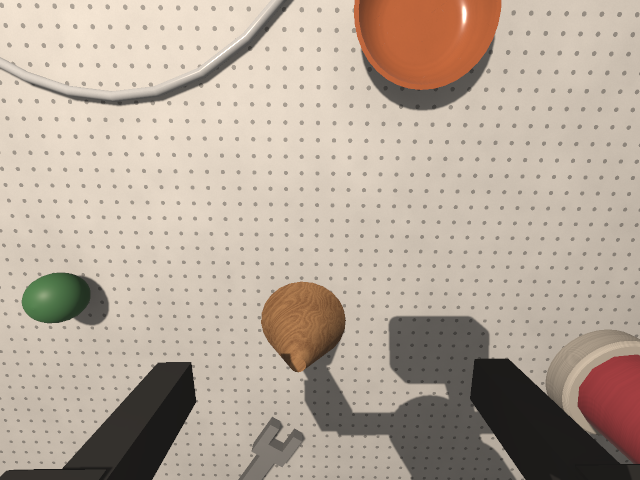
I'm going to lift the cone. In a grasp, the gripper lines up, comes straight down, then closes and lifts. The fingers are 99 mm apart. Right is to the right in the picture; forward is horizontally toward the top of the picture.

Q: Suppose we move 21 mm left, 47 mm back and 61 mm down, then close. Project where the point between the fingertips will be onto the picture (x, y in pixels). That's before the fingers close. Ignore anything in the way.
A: (292, 374)

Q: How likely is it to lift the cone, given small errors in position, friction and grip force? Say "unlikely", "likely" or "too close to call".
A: unlikely

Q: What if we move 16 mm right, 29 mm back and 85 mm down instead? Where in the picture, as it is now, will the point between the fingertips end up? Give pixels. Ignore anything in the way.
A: (350, 327)

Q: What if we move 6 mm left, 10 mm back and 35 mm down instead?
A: (317, 345)

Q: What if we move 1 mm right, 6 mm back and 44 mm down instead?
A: (331, 327)

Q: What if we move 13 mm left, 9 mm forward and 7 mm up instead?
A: (293, 368)

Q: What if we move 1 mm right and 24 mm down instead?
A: (332, 340)
